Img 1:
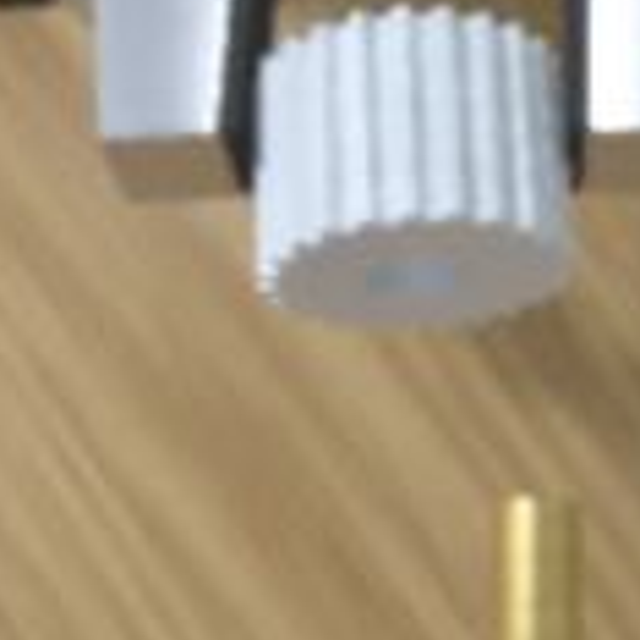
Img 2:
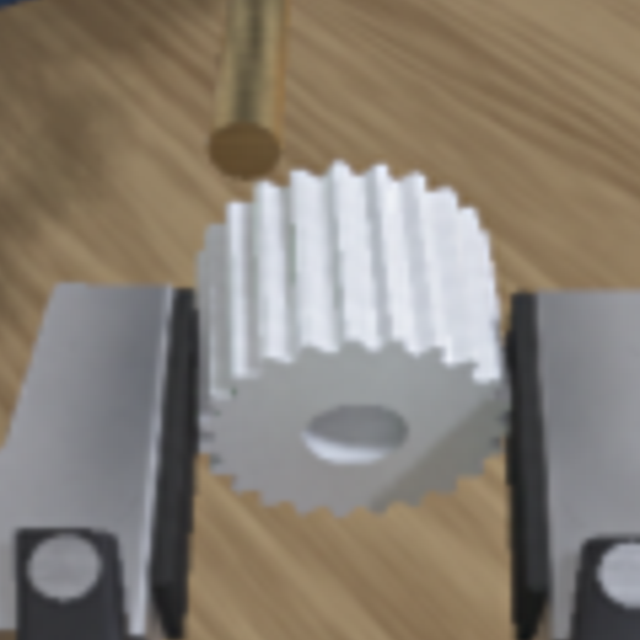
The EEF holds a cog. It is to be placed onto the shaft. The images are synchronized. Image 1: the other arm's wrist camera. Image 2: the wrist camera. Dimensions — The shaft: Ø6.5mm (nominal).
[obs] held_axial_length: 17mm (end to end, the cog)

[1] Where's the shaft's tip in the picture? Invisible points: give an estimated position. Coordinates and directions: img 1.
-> (537, 503)
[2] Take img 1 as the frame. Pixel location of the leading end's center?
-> (417, 278)
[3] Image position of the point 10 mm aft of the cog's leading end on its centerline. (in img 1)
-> (411, 157)
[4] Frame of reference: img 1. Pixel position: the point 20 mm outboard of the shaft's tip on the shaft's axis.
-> (537, 237)
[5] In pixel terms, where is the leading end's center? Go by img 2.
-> (343, 264)
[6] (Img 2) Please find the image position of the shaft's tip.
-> (244, 151)
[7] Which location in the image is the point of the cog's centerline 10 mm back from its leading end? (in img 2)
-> (350, 363)
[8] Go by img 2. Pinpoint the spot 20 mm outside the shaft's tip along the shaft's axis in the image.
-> (231, 300)
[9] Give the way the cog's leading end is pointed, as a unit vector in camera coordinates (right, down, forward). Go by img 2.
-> [-0.06, -0.76, 0.65]
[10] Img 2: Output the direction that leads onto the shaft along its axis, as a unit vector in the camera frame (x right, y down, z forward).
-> [0.00, -0.64, 0.76]
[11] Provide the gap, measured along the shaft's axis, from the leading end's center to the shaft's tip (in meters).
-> 0.017 m
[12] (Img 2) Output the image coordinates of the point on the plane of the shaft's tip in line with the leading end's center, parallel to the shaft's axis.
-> (344, 142)
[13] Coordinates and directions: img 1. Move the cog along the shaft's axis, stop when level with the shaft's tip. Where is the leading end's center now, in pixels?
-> (416, 502)
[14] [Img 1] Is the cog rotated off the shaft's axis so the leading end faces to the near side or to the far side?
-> near side
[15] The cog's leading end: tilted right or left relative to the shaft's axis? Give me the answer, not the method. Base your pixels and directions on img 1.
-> right
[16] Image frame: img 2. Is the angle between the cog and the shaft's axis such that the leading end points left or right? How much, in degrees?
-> left, 4°
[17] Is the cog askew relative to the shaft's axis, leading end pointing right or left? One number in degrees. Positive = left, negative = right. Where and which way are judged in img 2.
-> 4
